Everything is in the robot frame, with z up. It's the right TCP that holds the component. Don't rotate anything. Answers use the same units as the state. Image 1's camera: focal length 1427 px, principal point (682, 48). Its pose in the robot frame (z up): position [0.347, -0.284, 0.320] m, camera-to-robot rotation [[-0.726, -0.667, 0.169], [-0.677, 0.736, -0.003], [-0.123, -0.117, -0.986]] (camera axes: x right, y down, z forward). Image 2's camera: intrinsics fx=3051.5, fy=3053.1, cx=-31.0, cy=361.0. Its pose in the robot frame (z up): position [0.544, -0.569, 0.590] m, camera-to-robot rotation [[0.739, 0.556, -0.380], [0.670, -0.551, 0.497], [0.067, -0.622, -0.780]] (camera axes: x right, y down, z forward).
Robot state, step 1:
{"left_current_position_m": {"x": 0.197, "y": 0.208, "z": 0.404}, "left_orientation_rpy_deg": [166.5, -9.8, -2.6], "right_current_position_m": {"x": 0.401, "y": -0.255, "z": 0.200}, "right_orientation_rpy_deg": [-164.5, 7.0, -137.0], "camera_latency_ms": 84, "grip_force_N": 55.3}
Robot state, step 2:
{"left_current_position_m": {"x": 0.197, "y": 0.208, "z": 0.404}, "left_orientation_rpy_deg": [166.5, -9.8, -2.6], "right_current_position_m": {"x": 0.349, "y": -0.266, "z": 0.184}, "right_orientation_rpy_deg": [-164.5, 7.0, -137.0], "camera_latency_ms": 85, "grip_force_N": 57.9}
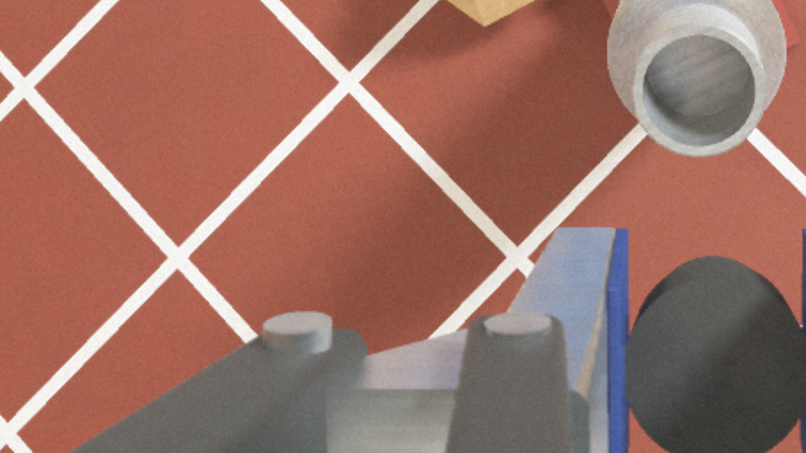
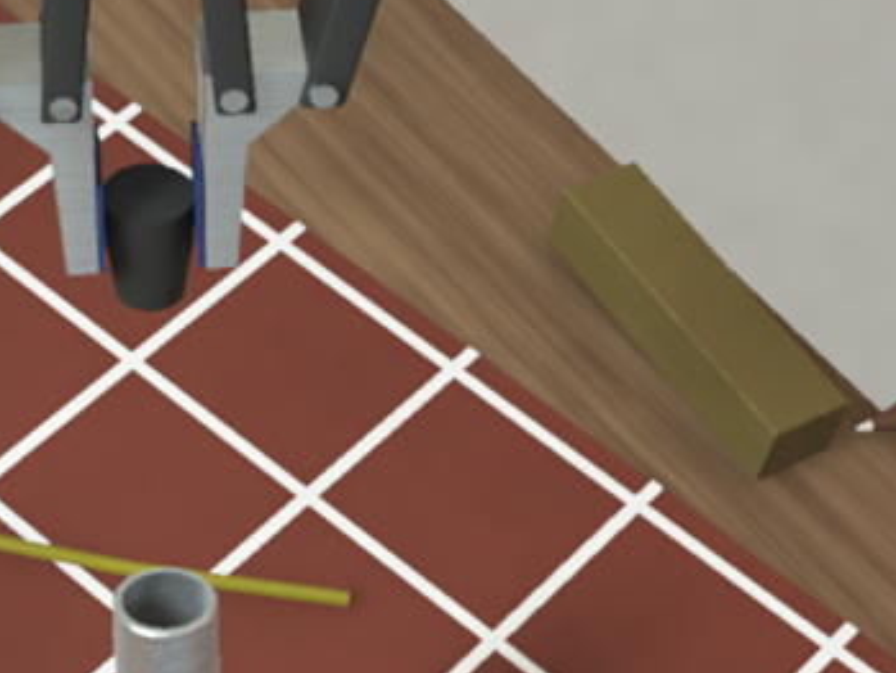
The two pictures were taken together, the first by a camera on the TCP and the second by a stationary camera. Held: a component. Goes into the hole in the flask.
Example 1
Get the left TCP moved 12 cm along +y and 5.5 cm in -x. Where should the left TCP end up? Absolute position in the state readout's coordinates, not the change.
{"x": 0.142, "y": 0.328, "z": 0.404}
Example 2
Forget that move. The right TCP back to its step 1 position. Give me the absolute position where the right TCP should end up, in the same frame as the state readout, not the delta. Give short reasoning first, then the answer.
Now at {"x": 0.349, "y": -0.266, "z": 0.184}
Move by {"x": 0.052, "y": 0.011, "z": 0.016}
x: 0.349 + 0.052 = 0.401
y: -0.266 + 0.011 = -0.255
z: 0.184 + 0.016 = 0.200
So: {"x": 0.401, "y": -0.255, "z": 0.200}
